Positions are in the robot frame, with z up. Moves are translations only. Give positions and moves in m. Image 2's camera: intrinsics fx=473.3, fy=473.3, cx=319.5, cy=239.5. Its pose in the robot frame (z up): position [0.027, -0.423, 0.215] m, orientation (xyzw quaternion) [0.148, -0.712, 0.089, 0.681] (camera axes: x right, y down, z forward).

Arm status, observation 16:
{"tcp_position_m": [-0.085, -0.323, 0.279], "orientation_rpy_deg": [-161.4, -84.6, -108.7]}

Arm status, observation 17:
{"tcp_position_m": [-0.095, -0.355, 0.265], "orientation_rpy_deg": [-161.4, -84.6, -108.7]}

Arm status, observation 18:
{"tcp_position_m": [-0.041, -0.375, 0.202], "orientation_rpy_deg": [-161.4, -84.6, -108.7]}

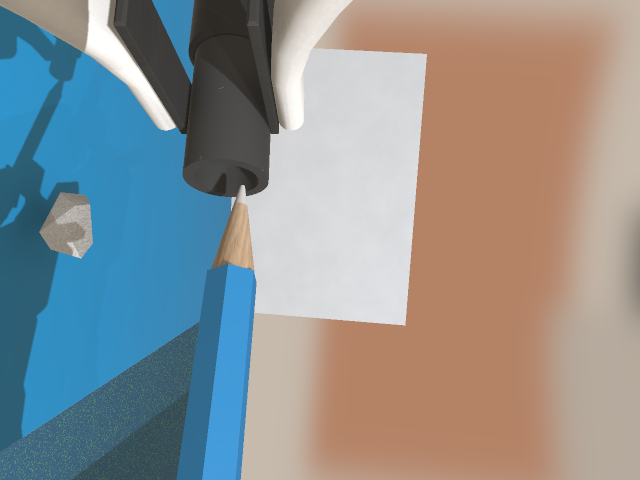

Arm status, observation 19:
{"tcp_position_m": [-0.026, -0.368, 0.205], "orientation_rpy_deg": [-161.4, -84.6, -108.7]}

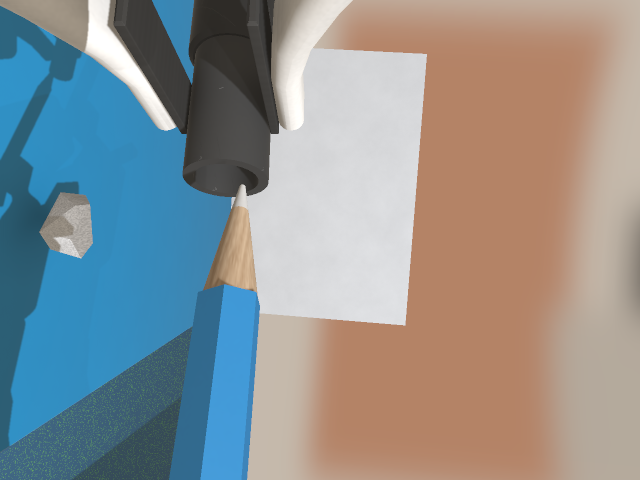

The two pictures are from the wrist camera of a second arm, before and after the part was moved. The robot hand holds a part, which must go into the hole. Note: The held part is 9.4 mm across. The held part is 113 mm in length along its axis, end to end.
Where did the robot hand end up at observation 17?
[-0.095, -0.355, 0.265]
